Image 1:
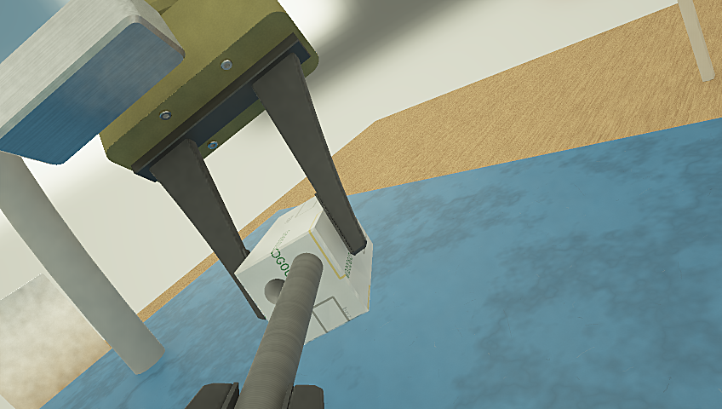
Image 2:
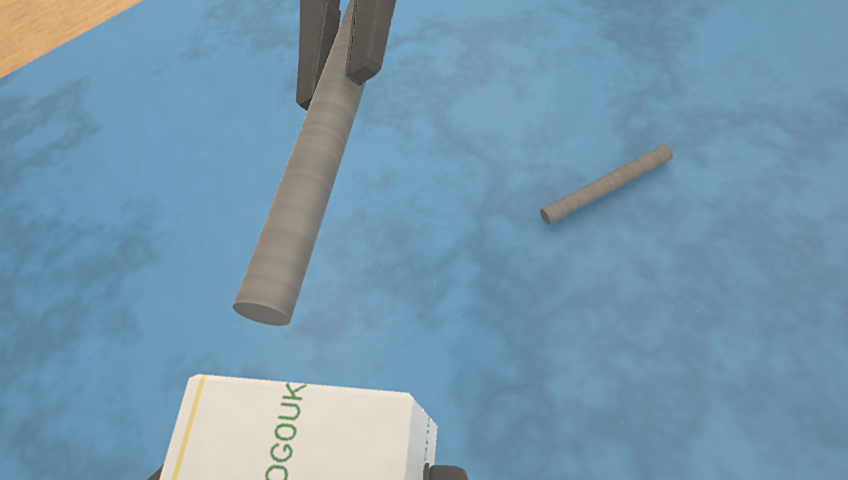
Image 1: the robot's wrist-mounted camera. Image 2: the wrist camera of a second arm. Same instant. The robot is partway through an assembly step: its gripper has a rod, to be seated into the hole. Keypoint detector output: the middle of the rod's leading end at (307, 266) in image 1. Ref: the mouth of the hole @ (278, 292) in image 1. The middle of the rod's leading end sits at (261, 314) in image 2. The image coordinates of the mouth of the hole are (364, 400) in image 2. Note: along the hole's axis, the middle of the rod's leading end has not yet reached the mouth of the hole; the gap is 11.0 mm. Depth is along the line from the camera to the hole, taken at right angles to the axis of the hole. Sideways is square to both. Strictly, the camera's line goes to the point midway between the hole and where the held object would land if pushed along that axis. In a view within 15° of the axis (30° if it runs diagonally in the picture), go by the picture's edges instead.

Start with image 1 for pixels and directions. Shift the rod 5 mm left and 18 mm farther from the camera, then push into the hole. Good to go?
No. Swing the rod's rear end 3 deg left and 6 deg closer to the camera, pivoting on its tip. Then make that move, and guide it straight in.
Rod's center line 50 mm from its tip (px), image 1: (265, 396)
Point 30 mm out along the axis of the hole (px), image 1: (252, 343)
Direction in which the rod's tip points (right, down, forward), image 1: [0.06, -0.34, 0.94]
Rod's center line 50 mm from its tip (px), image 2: (338, 93)
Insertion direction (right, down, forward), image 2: [-0.10, 0.89, -0.43]
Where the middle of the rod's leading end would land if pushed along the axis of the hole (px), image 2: (244, 384)
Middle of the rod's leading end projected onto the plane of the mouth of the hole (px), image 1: (313, 253)
